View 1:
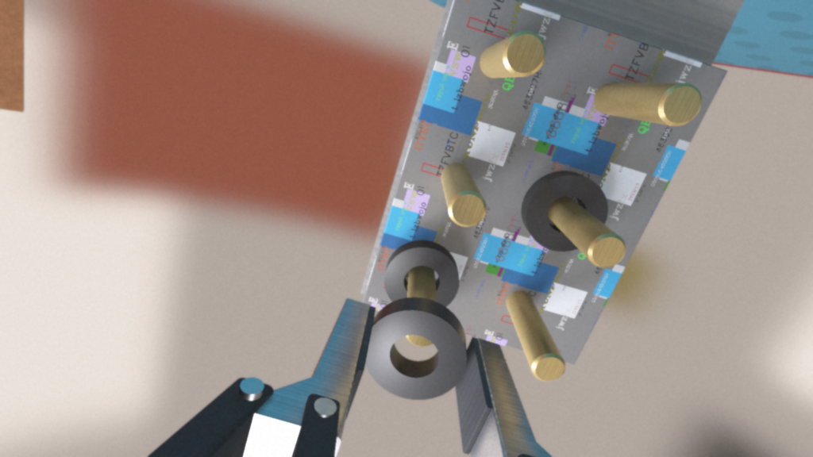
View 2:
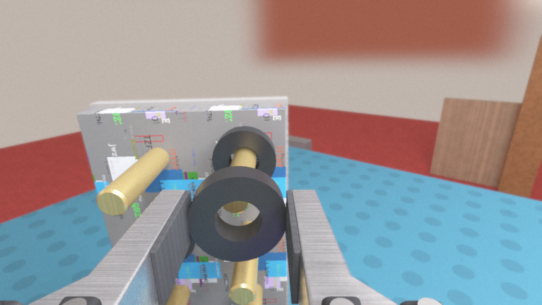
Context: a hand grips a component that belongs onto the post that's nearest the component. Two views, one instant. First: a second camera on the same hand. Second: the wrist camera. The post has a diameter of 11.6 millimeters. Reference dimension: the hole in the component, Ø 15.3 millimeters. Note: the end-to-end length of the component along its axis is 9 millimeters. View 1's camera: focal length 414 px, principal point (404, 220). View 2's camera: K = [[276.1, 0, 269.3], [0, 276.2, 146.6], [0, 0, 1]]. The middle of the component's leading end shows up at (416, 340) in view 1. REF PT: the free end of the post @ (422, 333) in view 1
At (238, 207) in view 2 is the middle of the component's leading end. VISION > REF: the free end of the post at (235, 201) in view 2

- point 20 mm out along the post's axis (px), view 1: (422, 373)
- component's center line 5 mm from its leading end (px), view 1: (415, 349)
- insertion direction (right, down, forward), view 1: [0.03, -0.32, 0.95]
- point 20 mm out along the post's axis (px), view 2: (227, 236)
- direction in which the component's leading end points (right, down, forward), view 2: [-0.09, -0.33, 0.94]
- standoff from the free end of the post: 4.5 mm
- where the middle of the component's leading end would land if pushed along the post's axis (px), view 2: (240, 200)
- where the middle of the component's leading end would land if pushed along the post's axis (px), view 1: (416, 332)

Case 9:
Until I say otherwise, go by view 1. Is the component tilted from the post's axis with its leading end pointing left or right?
right

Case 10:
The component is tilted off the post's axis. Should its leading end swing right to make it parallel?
no
